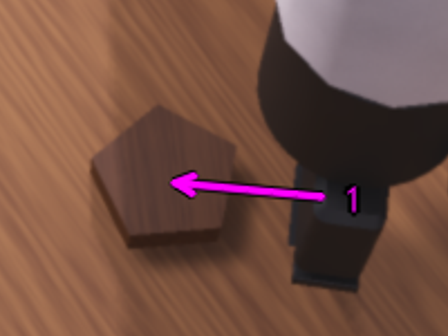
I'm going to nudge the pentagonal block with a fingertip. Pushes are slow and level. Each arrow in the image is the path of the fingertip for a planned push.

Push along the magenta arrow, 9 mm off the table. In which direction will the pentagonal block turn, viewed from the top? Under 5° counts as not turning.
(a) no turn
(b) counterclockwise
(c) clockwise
a
